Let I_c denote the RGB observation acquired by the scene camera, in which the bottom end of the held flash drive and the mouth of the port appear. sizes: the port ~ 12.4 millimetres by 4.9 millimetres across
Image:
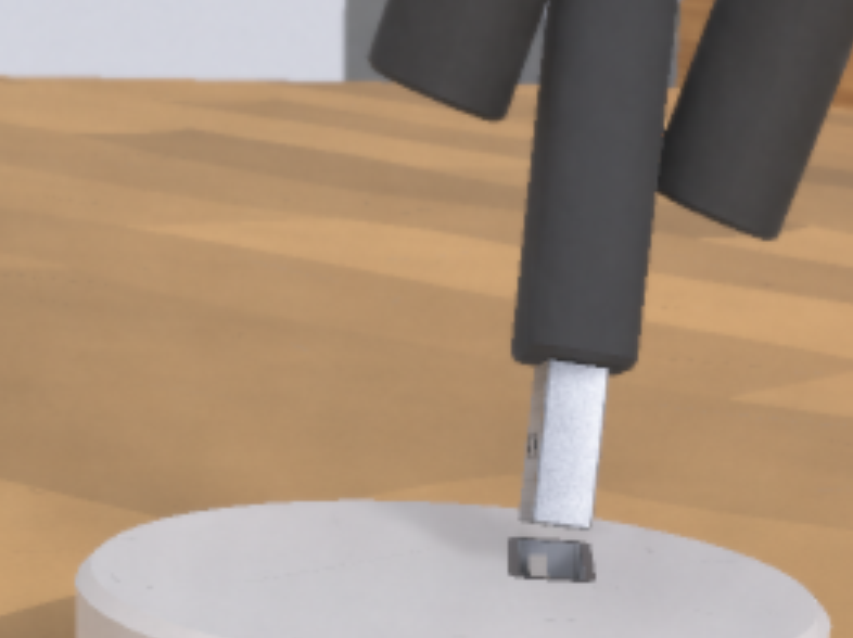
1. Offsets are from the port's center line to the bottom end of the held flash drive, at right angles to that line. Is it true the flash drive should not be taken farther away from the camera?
No
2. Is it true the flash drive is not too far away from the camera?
Yes
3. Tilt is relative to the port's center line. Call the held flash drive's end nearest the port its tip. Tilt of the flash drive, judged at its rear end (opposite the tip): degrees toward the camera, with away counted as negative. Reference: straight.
-12.4°
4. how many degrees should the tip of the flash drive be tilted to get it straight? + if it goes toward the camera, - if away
-12.4°
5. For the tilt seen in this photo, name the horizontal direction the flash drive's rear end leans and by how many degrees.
Right, 3.5°
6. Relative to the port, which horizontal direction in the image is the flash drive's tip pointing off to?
Left
